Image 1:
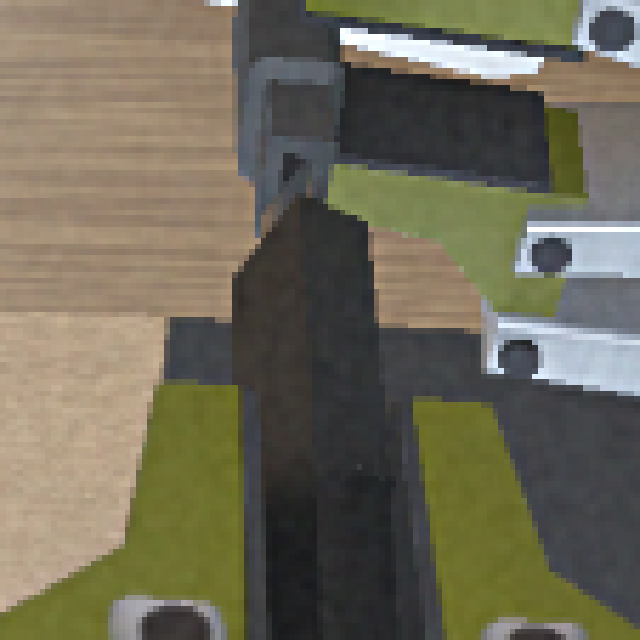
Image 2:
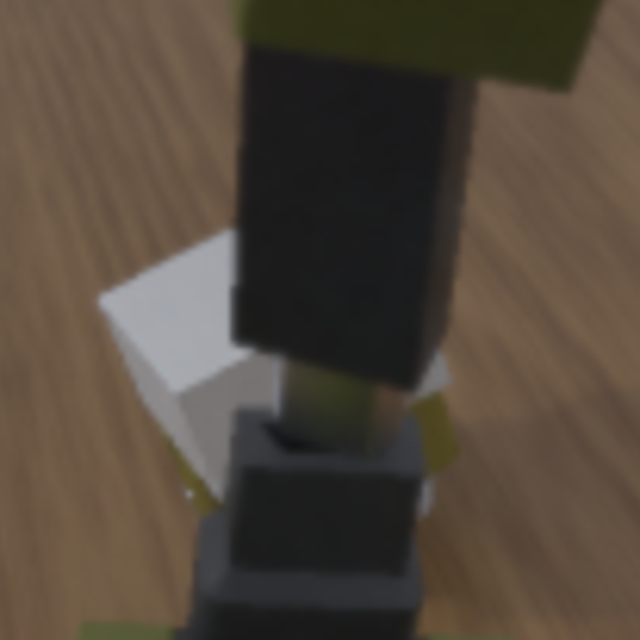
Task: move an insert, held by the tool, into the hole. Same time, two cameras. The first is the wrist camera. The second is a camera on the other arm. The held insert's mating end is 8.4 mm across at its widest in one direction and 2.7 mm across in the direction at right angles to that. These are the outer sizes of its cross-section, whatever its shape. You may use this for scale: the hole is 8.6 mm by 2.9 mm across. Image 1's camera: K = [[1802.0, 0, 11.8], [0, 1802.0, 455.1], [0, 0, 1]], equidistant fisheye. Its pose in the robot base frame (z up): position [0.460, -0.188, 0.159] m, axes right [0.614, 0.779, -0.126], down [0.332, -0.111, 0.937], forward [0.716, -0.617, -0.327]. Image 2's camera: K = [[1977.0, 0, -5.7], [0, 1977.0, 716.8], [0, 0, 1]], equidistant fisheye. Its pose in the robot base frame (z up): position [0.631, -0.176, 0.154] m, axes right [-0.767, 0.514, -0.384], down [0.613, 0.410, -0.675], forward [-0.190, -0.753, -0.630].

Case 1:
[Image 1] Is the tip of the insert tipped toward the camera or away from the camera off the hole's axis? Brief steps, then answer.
If it were straight, the insert would be seen about 39° from end-on
It's seen about 42° from end-on
Its rear end leans 42 - 39 = 3° away from the camera, so its tip points toward the camera
So: Toward
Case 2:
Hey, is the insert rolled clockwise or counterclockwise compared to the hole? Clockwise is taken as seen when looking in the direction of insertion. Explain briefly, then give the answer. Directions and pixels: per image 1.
Across its tip, its midline runs from [282, 187] to [308, 198]
Matched to the hole, that would run from [280, 191] to [310, 193]
So it's rolled about 24° clockwise
So: Clockwise
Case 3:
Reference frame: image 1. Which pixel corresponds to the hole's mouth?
[295, 190]
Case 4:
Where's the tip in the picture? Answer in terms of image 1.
[295, 192]
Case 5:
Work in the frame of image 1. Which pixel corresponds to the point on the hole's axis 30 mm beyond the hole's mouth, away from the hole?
[310, 433]
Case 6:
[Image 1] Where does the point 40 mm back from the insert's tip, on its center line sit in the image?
[313, 551]
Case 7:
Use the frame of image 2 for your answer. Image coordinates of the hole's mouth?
[329, 439]
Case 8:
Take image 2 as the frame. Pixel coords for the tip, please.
[330, 435]
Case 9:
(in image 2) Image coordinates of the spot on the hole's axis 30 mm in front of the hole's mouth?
[393, 6]
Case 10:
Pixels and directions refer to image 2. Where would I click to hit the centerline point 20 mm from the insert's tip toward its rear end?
[355, 159]
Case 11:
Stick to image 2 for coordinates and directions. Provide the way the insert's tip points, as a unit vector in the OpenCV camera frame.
[0.04, 0.68, 0.73]
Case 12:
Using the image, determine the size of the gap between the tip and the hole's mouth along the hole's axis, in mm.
0.3 mm
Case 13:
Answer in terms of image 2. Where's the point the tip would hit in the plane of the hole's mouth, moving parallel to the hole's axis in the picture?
[329, 439]
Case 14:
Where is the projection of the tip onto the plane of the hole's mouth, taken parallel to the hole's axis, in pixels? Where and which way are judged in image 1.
[295, 190]
